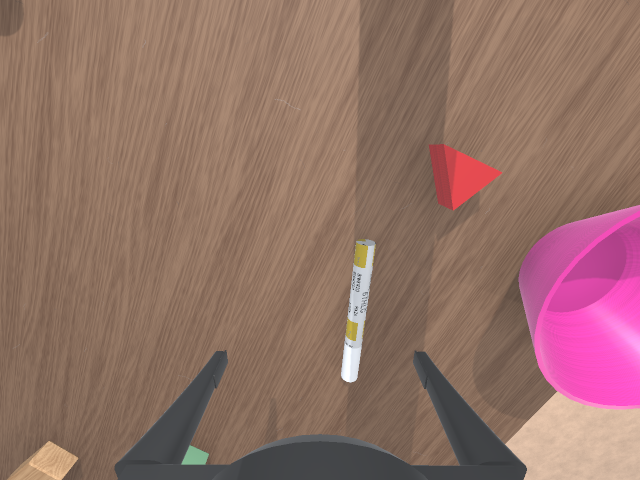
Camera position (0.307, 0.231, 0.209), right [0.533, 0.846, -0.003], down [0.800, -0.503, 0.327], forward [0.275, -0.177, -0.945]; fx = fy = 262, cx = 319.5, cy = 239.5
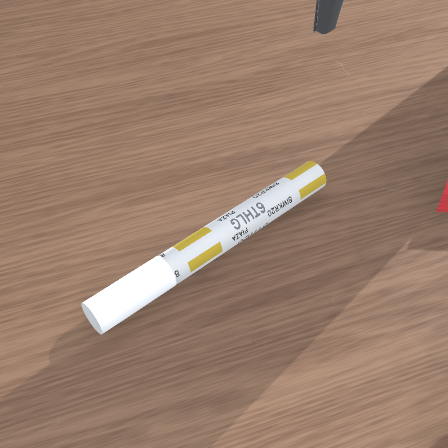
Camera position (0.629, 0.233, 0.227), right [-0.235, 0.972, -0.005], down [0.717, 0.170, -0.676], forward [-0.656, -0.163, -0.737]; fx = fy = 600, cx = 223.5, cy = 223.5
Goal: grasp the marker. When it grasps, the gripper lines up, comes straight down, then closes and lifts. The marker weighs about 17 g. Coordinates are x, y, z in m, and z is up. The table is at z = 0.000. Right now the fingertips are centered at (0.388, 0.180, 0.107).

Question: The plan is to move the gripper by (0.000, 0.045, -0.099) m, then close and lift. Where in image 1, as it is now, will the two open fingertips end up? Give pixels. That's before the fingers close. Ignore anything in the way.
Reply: (311, 242) and (423, 242)

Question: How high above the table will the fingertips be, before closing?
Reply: 0.008 m

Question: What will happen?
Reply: It's held firmly, and lifts cleanly.
